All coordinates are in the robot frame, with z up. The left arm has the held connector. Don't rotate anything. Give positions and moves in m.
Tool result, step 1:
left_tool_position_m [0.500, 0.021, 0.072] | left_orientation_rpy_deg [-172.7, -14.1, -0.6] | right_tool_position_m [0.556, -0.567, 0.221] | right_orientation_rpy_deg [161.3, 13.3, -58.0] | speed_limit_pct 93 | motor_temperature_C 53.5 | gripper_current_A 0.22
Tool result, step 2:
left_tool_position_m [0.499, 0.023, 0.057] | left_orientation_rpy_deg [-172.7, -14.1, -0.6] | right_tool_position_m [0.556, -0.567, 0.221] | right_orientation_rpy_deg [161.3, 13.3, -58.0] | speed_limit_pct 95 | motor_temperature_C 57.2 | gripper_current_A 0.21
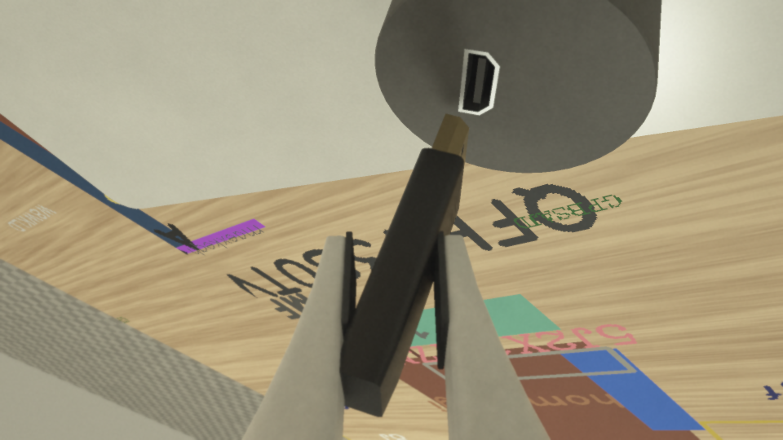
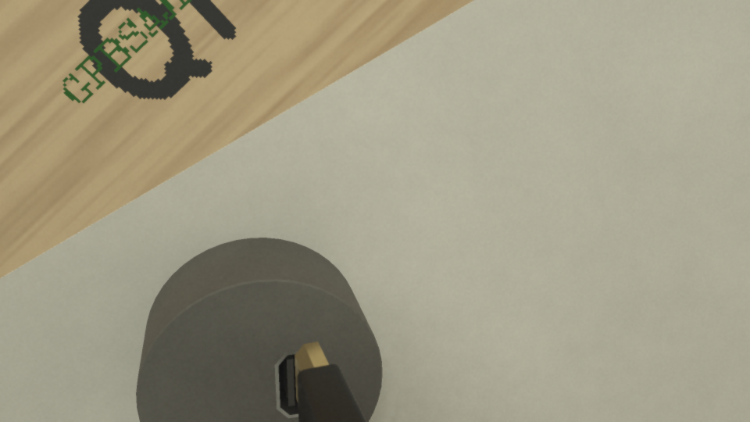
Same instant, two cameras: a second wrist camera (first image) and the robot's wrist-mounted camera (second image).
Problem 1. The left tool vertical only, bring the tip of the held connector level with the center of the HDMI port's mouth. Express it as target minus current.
[0.000, 0.000, -0.008]

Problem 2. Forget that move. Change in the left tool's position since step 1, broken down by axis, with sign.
[-0.001, 0.002, -0.015]

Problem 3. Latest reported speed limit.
95%

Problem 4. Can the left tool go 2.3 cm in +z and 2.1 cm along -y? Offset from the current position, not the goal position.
[0.000, -0.021, 0.023]
